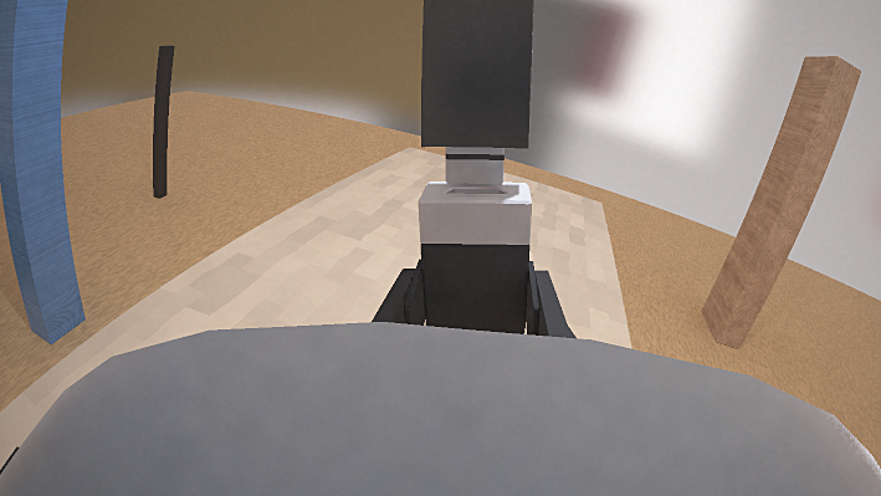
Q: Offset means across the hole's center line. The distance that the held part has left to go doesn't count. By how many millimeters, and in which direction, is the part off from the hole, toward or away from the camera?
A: 2.5 mm away from the camera

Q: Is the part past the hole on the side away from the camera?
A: Yes

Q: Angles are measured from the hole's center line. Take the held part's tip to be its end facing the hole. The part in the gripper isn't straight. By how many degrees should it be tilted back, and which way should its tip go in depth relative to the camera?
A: 8°, tip away from the camera

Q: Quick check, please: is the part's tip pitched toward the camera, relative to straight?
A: Yes

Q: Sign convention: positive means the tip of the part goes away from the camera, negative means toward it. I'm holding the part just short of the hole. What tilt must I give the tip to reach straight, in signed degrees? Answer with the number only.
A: 8
